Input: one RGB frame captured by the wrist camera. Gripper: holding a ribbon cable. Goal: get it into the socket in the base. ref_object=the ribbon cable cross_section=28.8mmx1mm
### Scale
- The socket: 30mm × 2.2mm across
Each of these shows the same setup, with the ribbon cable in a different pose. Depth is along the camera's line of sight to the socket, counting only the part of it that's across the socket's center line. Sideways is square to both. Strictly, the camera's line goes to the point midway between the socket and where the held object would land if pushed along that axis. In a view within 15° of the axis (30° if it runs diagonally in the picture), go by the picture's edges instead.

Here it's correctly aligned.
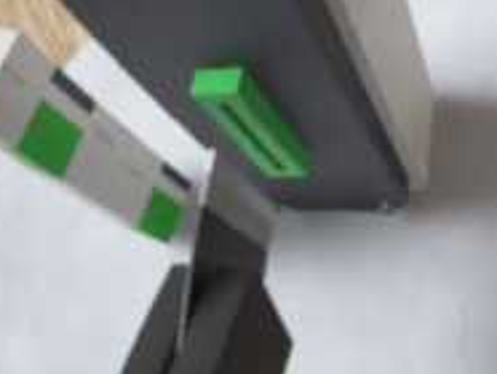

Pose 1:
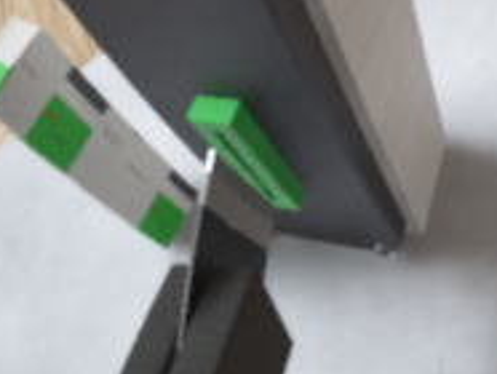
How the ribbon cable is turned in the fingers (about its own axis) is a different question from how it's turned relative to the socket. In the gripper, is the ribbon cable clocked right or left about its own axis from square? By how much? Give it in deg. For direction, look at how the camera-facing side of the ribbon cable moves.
0 deg

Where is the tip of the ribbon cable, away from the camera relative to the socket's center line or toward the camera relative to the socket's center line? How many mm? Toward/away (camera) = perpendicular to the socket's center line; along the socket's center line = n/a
toward, 3.9 mm

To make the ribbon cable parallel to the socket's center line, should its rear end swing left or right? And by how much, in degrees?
left, 9 deg

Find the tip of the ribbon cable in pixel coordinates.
(245,181)

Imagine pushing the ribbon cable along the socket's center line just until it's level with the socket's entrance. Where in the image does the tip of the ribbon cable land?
(252,164)
